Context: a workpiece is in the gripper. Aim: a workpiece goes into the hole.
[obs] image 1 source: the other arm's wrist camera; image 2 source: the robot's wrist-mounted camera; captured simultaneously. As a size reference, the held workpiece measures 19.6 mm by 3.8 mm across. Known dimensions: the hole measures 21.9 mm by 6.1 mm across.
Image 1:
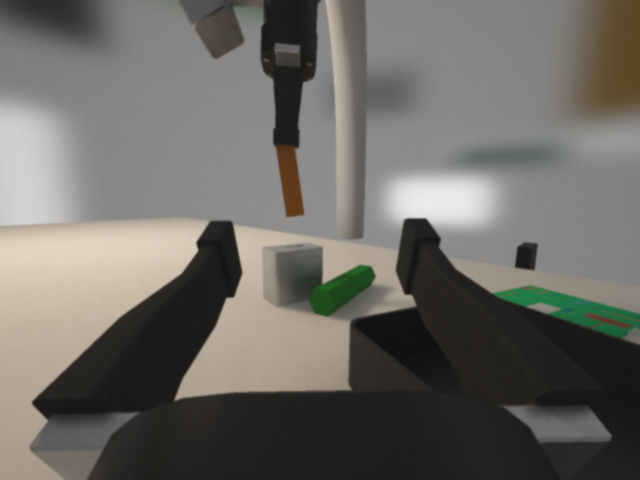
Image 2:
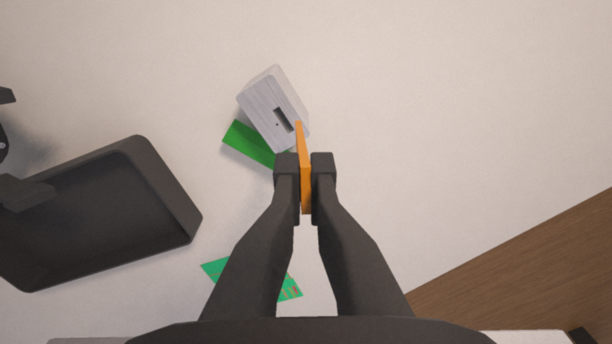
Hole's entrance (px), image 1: x=295, y=245
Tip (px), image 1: x=295, y=216
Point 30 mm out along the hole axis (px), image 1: x=295, y=217
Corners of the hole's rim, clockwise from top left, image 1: x=285, y=246, x=303, y=244, x=306, y=245, x=287, y=247
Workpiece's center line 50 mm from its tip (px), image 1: x=288, y=168
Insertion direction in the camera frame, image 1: [-0.01, 0.99, 0.16]
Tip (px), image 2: x=298, y=134
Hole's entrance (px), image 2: x=283, y=120
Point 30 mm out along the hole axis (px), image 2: x=281, y=135
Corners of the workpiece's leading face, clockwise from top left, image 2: x=295, y=120, x=300, y=120, x=301, y=148, x=296, y=149
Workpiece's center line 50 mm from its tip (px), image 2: x=301, y=158
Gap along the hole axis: 30 mm
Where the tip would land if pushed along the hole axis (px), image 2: x=299, y=120
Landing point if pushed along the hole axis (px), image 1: x=295, y=244

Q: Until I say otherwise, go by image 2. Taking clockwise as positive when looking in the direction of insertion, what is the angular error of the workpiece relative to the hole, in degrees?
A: 30°

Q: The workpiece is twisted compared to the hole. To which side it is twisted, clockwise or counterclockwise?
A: Clockwise

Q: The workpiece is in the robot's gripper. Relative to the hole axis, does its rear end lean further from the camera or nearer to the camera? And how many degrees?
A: Nearer, 9°

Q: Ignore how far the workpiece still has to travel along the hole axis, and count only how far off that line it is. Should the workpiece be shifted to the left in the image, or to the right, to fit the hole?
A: It should be shifted to the left.

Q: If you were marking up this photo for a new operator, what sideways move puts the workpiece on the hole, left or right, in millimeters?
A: Left, 11 mm

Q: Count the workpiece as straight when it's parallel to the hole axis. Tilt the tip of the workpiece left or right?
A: Right

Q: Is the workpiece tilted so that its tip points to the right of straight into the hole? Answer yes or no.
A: no

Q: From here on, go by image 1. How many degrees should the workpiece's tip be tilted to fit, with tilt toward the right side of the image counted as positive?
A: -8°

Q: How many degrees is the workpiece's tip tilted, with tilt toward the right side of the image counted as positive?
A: 8°
